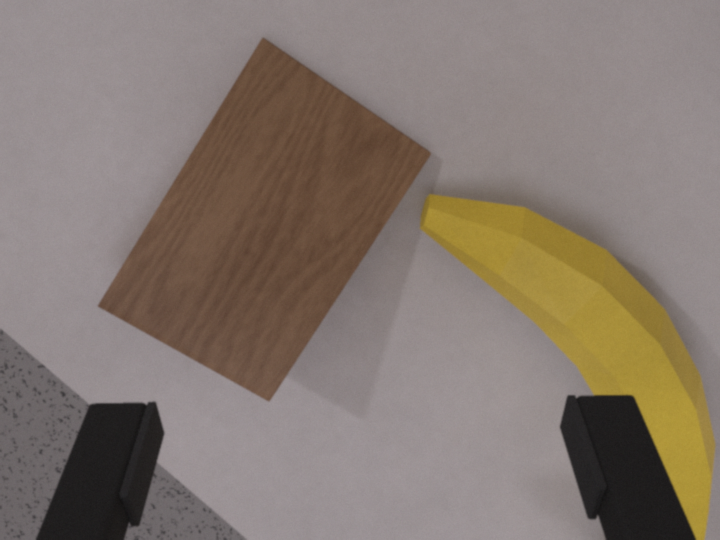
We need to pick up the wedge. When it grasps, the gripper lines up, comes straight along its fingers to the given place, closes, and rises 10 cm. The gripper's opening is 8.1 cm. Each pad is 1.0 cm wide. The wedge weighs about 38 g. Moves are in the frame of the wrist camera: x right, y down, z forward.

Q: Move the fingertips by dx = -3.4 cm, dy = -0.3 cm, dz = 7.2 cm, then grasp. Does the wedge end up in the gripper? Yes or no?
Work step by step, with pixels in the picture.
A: Open fingertips: [118, 357] and [383, 353]
Their height above the table: 1.6 cm
Way in: clear.
The fingers overlap it by 0.8 cm from their tips.
They meet a corner or a slope.
That's too steep for friction to hold.
Answer: No

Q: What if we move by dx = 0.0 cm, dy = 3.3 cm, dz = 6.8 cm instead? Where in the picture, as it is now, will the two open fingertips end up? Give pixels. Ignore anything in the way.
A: [226, 479] and [496, 475]
